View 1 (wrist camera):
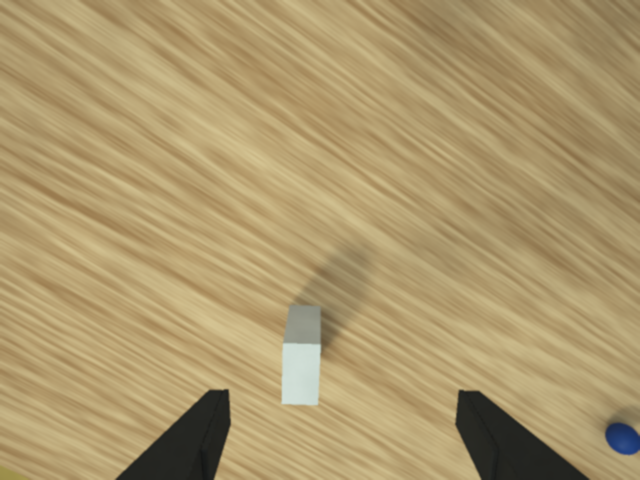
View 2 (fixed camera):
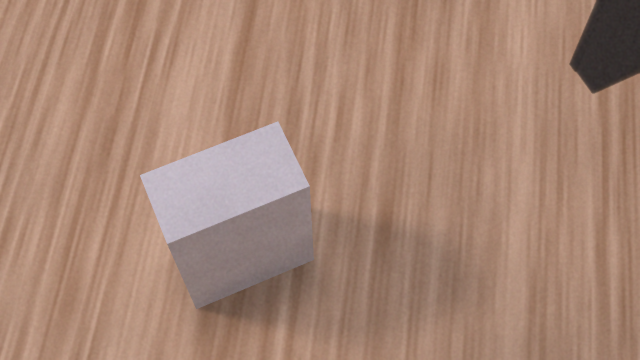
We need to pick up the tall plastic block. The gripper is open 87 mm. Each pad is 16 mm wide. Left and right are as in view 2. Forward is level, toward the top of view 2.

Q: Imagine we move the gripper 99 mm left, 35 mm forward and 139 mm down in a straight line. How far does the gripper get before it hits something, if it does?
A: About 150 mm
